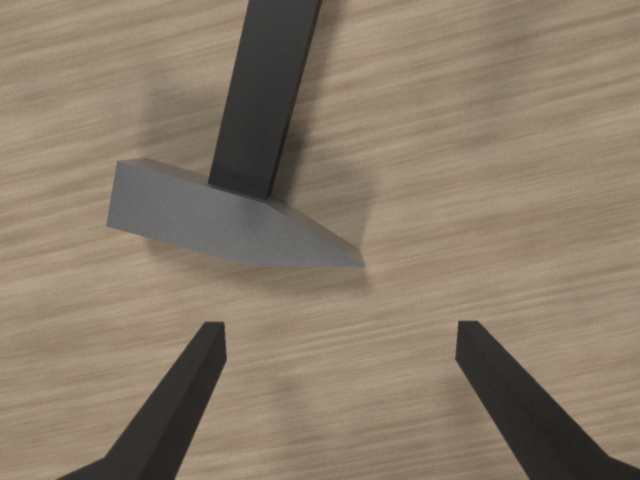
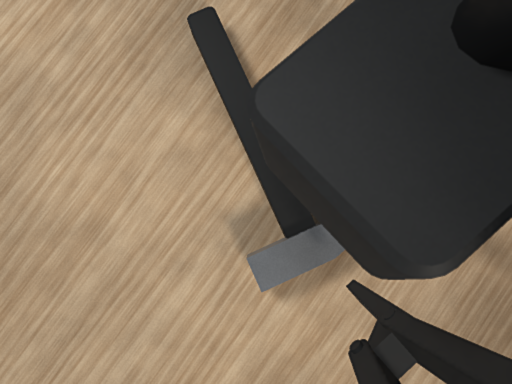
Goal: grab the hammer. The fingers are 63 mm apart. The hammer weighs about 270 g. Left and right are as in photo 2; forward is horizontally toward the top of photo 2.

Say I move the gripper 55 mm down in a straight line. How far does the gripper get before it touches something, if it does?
About 49 mm
